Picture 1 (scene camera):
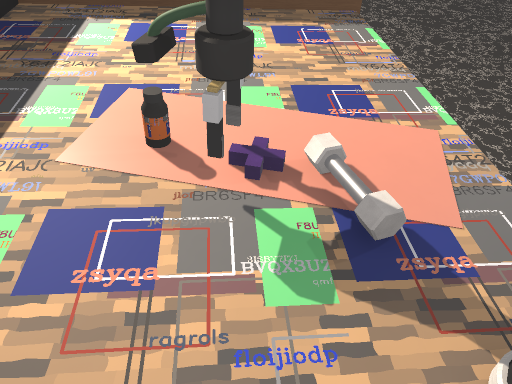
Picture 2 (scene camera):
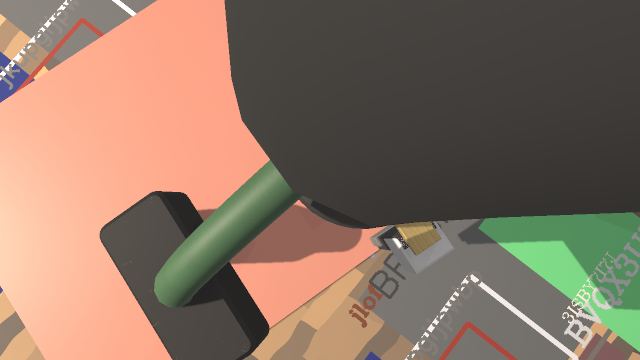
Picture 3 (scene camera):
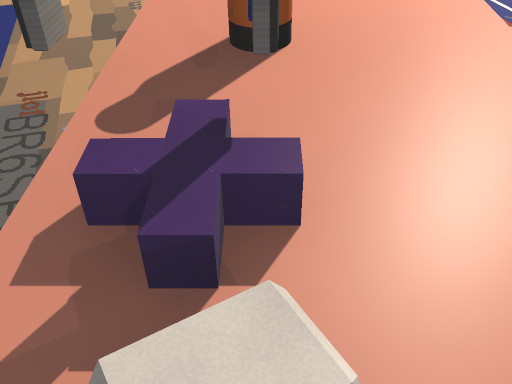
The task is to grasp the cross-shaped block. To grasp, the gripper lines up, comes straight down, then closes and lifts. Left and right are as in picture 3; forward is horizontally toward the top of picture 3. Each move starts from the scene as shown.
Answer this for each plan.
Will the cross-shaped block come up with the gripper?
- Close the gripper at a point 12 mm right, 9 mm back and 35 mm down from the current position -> Yes.
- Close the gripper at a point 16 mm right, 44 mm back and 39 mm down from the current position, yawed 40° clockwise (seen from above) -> Yes.
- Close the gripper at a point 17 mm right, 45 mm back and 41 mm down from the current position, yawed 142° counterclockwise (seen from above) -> Yes.
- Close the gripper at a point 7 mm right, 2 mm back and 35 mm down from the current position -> Yes.
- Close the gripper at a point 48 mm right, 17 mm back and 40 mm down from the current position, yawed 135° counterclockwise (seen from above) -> No.
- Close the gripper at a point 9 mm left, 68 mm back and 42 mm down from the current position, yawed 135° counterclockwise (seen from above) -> No.
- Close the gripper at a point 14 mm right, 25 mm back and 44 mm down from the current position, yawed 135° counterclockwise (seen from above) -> No.
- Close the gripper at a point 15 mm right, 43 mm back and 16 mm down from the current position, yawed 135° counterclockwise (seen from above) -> No.
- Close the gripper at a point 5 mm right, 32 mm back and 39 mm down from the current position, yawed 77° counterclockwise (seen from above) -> Yes.
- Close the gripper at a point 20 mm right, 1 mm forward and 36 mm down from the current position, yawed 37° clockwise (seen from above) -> No.
